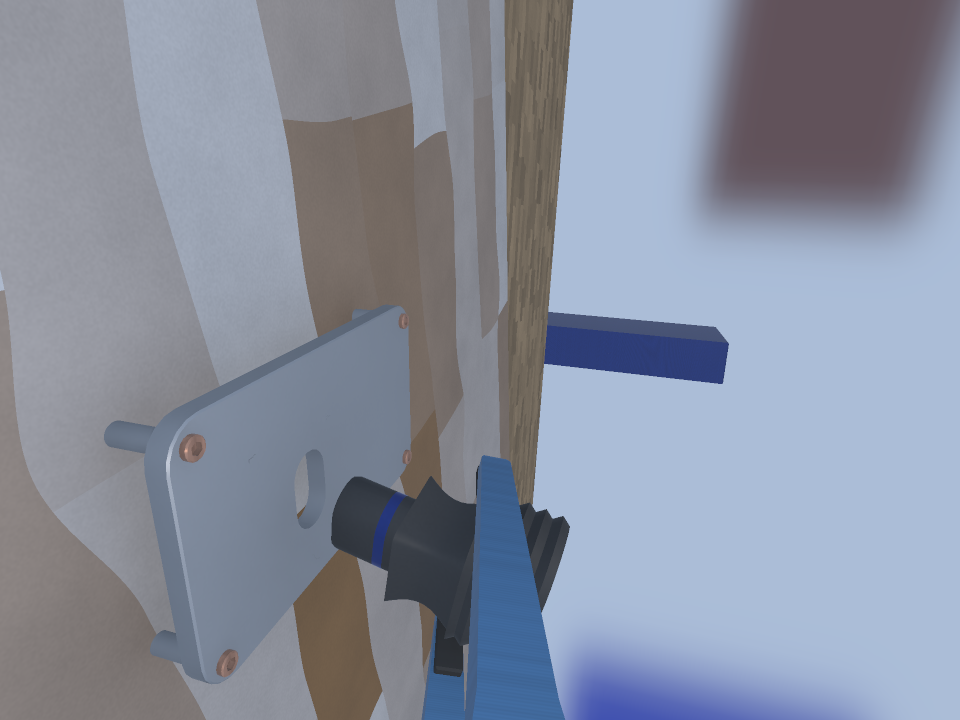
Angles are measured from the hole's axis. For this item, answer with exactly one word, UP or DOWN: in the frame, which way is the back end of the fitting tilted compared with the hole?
DOWN
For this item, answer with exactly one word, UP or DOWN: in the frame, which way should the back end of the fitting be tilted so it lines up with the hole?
UP
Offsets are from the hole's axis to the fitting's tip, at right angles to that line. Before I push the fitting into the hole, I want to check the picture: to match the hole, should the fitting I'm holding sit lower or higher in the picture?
higher
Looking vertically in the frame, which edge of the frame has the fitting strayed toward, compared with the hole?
The bottom edge
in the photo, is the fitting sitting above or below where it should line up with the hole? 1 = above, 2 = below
2
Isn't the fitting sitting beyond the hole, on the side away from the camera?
No
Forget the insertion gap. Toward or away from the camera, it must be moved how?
Away from the camera
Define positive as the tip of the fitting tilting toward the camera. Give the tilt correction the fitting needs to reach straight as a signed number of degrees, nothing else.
-8
